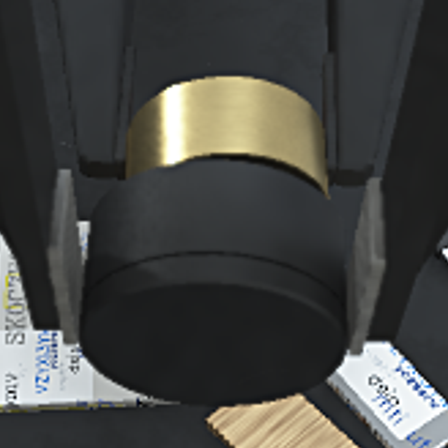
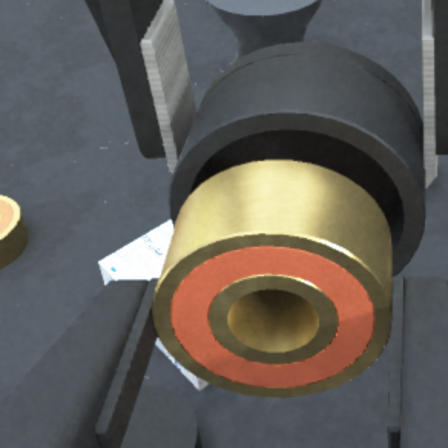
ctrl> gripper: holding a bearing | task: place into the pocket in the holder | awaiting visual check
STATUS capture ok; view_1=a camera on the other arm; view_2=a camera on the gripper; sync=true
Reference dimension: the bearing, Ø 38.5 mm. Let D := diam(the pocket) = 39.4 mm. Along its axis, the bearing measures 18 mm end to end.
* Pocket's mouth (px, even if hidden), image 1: (216, 236)
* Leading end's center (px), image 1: (226, 215)
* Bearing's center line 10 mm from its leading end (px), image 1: (225, 172)
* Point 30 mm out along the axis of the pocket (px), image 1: (221, 109)
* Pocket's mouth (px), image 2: (297, 216)
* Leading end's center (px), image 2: (283, 245)
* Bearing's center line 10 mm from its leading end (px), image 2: (278, 287)
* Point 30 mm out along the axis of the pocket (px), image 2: (272, 348)
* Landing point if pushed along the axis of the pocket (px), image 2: (288, 223)
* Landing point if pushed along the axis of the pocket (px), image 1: (225, 241)
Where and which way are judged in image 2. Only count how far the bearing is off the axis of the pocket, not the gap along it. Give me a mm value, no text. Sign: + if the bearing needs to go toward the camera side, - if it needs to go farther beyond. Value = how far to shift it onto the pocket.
2
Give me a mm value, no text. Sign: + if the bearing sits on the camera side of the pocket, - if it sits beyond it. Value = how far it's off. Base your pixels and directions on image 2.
-2
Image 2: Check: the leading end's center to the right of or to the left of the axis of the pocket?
Left
